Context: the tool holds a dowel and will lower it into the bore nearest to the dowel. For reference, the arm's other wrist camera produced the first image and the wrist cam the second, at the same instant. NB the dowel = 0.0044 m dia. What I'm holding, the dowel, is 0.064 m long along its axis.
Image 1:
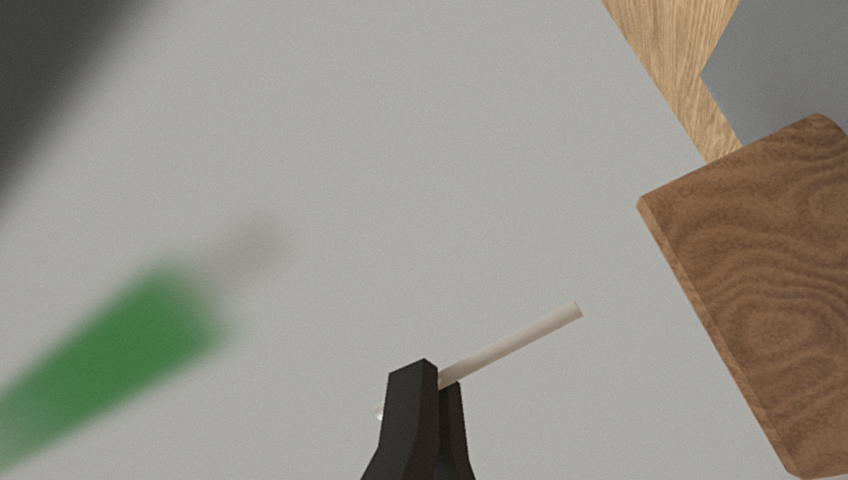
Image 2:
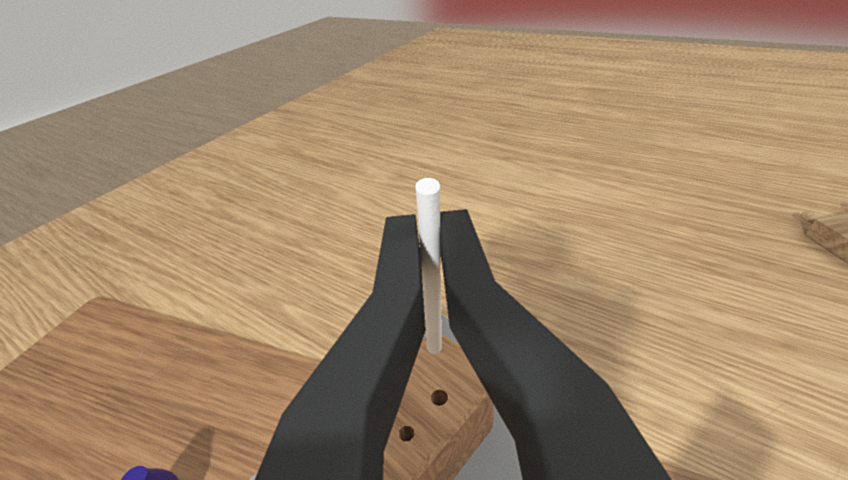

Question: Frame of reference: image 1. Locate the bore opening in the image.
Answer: [680, 284]
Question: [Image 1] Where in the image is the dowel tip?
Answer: [578, 308]
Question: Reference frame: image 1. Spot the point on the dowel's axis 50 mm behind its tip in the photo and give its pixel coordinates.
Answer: [416, 392]
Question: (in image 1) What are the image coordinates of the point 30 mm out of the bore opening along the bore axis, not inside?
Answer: [552, 332]
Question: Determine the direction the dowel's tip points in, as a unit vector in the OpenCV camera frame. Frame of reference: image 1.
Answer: [0.80, -0.52, -0.29]
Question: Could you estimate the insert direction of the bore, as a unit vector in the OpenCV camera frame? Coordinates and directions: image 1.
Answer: [0.79, -0.44, -0.43]
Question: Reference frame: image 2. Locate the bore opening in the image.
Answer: [439, 397]
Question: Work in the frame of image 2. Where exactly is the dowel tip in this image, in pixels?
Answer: [434, 347]
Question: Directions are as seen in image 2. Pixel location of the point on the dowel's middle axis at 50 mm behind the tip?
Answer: [429, 236]
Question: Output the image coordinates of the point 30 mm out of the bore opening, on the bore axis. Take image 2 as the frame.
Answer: [433, 341]
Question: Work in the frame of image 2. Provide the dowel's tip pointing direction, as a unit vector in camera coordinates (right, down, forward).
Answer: [0.03, 0.66, 0.75]
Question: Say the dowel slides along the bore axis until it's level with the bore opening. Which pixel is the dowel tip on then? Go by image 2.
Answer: [438, 386]
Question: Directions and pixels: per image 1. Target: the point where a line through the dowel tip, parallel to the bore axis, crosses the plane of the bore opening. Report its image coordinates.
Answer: [672, 271]
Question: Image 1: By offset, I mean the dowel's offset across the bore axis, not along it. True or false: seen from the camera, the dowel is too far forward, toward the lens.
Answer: False
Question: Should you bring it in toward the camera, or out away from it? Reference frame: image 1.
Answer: In toward the camera
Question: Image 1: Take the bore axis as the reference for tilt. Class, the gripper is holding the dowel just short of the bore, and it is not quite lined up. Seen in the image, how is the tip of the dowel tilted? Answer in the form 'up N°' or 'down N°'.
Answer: up 6°
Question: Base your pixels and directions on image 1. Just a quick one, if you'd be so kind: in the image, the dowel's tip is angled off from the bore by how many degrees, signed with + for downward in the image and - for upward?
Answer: -6°
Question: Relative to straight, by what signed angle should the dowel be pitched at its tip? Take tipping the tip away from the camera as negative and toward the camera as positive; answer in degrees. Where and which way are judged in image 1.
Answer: +7°
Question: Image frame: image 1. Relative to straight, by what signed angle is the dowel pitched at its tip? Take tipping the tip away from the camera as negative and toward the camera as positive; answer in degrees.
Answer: -7°
